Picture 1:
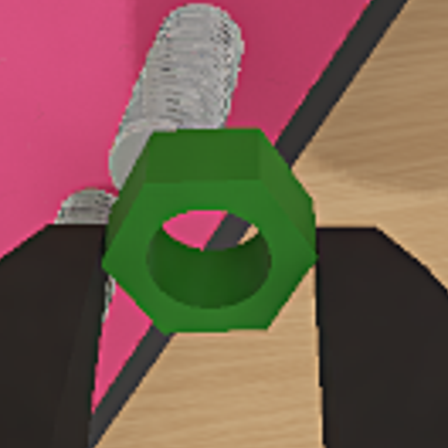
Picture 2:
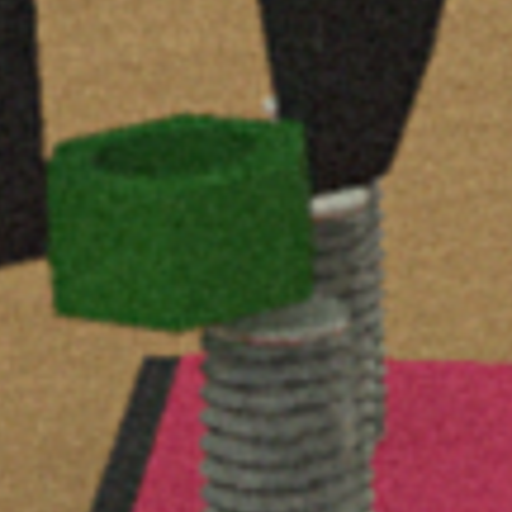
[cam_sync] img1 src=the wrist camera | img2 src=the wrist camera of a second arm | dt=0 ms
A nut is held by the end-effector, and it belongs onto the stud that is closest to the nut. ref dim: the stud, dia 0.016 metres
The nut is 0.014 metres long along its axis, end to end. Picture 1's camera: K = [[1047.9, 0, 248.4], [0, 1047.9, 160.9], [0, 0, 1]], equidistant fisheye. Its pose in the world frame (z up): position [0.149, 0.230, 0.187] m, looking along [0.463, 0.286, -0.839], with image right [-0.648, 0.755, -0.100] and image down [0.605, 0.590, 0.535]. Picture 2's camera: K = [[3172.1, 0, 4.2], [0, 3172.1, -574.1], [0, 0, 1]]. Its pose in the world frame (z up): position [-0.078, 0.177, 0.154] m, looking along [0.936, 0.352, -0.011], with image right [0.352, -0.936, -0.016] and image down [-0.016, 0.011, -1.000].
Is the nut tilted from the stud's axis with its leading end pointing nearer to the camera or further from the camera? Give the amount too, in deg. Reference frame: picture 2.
Further, 2 degrees
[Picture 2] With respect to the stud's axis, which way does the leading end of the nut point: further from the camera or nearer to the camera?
Further
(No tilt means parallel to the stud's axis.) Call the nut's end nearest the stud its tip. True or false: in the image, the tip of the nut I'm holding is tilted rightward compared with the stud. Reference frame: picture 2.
True
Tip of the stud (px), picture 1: (159, 171)
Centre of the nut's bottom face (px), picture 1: (211, 203)
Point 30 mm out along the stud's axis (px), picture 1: (118, 303)
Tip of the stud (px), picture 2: (275, 309)
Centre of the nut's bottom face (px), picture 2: (188, 285)
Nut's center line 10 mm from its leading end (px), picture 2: (177, 187)
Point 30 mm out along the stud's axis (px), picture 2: (270, 12)
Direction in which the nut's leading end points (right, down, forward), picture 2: [0.11, 0.99, 0.05]
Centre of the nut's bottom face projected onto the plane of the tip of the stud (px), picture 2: (188, 309)
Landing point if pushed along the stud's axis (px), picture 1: (213, 194)
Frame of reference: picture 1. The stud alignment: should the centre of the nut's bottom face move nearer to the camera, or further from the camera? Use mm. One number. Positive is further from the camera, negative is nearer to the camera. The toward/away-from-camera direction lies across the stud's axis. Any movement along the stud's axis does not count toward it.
-1.4
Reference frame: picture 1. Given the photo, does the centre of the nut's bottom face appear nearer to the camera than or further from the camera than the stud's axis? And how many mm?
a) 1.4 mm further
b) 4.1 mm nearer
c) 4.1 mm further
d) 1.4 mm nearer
a
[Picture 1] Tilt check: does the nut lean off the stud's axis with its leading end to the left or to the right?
Left
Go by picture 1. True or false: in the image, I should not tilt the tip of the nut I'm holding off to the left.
True
